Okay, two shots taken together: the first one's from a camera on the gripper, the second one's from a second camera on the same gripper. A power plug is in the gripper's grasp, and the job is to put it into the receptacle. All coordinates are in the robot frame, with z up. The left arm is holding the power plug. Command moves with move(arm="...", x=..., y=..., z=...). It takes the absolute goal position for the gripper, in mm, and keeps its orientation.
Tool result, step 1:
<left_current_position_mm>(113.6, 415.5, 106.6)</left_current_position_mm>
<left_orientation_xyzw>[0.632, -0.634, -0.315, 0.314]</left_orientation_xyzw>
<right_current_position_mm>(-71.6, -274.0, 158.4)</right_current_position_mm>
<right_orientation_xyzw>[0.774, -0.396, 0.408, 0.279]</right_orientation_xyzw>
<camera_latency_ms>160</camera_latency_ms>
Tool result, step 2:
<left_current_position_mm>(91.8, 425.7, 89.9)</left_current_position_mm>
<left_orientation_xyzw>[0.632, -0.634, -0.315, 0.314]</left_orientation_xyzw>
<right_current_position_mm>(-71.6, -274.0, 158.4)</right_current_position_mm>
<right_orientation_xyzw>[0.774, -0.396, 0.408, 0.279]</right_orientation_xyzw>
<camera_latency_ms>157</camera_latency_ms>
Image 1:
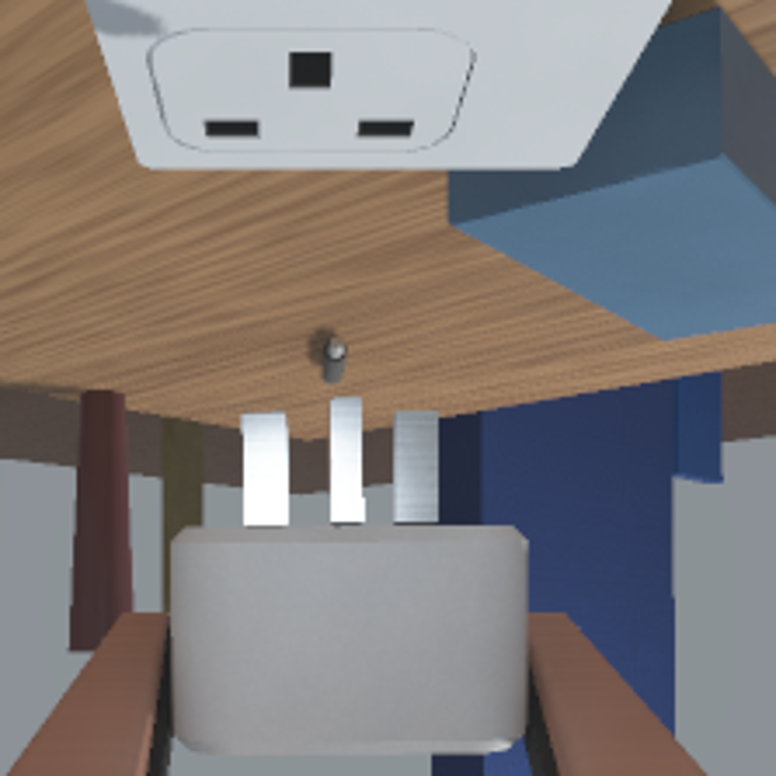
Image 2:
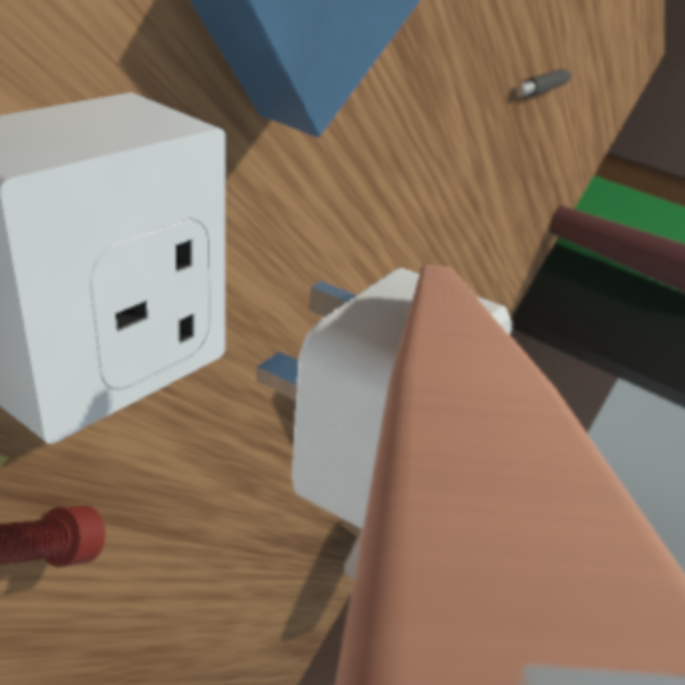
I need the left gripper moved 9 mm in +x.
move(arm="left", x=100.8, y=425.7, z=89.9)
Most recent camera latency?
157 ms
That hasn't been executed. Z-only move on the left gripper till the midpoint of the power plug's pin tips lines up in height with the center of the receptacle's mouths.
move(arm="left", x=91.8, y=425.7, z=48.9)
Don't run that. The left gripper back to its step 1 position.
move(arm="left", x=113.6, y=415.5, z=106.6)
